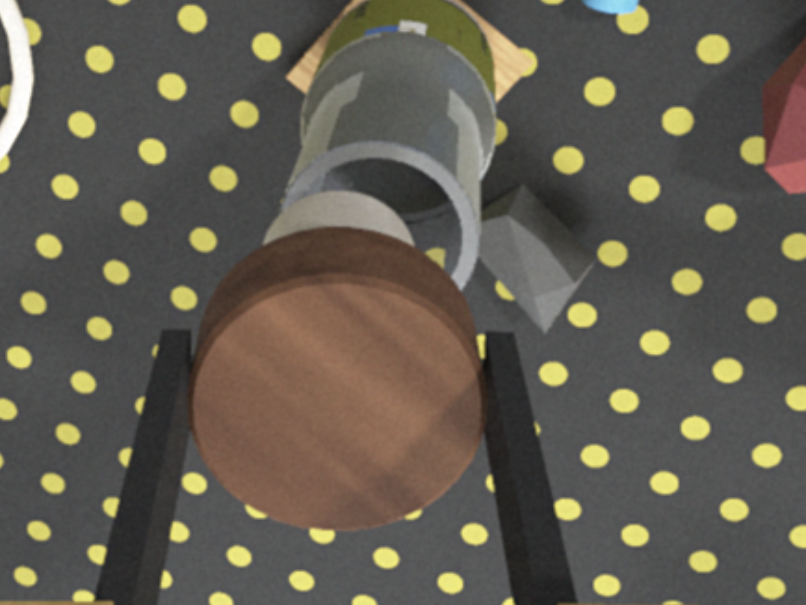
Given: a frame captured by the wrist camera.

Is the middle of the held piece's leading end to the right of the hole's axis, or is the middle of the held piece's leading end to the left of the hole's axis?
Left

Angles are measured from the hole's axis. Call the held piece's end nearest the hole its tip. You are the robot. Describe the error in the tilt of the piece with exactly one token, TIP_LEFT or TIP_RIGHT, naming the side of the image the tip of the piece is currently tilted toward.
TIP_LEFT

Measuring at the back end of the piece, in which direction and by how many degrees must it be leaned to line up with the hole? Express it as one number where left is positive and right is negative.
+6°

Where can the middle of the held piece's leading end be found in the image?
(338, 261)

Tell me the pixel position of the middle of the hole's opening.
(377, 237)

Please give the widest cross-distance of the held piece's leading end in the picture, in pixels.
154 px

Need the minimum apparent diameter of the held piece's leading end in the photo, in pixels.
137 px

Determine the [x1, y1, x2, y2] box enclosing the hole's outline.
[293, 157, 462, 313]

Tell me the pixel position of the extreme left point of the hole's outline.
(294, 218)

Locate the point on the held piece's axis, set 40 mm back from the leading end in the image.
(337, 392)

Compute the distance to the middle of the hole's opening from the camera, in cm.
23.6 cm

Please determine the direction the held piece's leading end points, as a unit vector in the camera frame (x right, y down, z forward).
[0.00, -0.33, 0.94]

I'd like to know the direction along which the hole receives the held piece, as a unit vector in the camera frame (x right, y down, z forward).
[0.10, -0.29, 0.95]

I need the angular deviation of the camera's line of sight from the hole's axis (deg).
25°

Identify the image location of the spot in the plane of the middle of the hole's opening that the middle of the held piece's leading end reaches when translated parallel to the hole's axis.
(344, 234)
